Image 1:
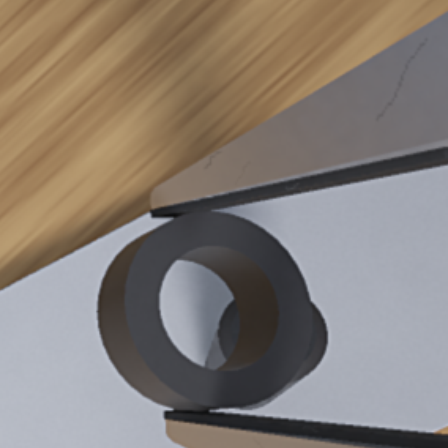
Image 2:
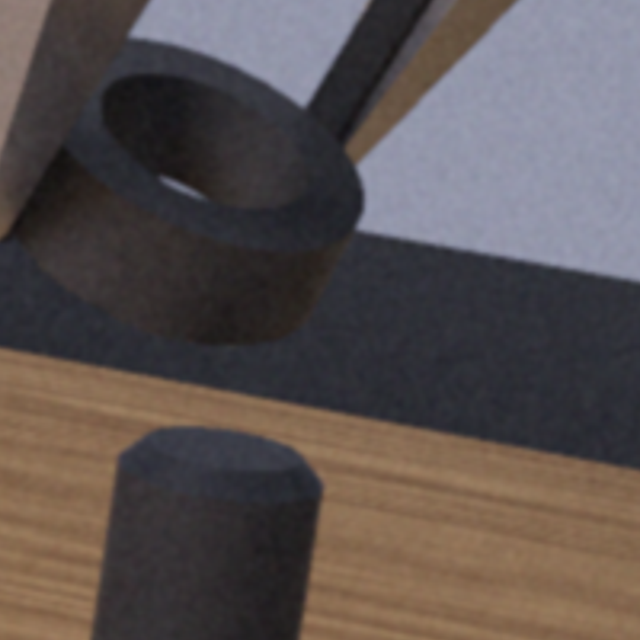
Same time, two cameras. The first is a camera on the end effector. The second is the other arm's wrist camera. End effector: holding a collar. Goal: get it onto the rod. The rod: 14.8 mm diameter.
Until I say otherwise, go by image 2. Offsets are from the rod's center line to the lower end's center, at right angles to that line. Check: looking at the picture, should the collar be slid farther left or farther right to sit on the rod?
Farther right

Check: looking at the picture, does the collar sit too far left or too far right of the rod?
Too far left

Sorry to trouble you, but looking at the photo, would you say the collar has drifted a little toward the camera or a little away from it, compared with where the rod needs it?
away

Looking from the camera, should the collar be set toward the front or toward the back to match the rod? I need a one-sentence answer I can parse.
It should be set toward the front.

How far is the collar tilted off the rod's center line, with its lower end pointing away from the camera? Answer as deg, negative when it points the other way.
23

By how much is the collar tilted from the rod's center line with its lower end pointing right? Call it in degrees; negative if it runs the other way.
-15

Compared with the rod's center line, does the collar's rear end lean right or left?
Right
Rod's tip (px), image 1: (273, 332)
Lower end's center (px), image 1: (184, 317)
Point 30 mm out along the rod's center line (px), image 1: (302, 293)
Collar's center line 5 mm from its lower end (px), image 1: (203, 312)
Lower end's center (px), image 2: (159, 235)
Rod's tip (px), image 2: (224, 447)
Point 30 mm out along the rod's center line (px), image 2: (289, 28)
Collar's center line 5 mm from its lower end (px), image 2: (184, 182)
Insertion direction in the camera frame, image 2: [-0.16, 0.98, 0.10]
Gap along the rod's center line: 13 mm
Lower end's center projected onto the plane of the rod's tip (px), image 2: (134, 401)
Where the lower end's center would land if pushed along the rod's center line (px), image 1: (182, 331)

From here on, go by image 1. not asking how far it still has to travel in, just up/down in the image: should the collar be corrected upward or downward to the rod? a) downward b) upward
a

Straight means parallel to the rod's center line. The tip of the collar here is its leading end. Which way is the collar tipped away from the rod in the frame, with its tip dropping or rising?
rising

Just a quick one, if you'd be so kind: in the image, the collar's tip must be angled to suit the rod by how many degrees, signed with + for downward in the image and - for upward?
+2°

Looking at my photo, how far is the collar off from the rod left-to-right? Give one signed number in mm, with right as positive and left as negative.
-12 mm

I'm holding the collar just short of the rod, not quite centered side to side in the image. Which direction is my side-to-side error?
Leftward.
